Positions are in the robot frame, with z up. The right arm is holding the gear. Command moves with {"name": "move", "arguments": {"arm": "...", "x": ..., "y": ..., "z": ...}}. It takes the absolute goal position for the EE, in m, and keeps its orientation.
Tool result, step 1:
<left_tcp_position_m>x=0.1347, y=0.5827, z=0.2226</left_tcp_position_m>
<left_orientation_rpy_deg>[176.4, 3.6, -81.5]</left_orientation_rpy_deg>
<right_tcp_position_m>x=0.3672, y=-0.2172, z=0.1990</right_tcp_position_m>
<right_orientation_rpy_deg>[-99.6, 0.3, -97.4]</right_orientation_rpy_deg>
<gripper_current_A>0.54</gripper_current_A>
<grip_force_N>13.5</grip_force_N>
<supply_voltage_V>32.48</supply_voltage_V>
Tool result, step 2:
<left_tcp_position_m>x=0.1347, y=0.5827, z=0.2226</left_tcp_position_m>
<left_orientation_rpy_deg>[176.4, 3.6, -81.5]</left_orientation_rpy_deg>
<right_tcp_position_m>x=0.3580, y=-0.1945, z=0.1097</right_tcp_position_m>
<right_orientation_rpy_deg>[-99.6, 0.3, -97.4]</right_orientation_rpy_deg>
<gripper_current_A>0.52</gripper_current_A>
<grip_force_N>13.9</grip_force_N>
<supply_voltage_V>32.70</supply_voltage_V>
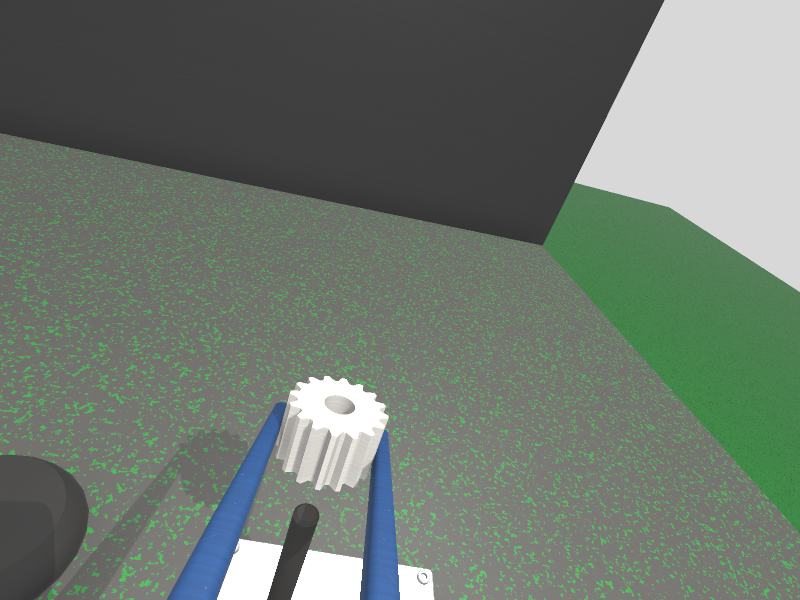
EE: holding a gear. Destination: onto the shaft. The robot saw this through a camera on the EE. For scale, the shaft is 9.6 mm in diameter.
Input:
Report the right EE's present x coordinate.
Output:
0.3580 m
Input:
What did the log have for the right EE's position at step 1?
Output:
x=0.3672, y=-0.2172, z=0.1990
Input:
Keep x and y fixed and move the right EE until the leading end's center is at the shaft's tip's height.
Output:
{"name": "move", "arguments": {"arm": "right", "x": 0.3580, "y": -0.1945, "z": 0.0836}}
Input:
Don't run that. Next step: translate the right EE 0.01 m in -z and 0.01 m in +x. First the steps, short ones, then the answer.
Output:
Now at x=0.3580, y=-0.1945, z=0.1097
Move by x=0.0100, y=0.0000, z=-0.0100
x: 0.3580 + 0.0100 = 0.3680
y: -0.1945 + 0.0000 = -0.1945
z: 0.1097 - 0.0100 = 0.0997
=> {"name": "move", "arguments": {"arm": "right", "x": 0.3680, "y": -0.1945, "z": 0.0997}}
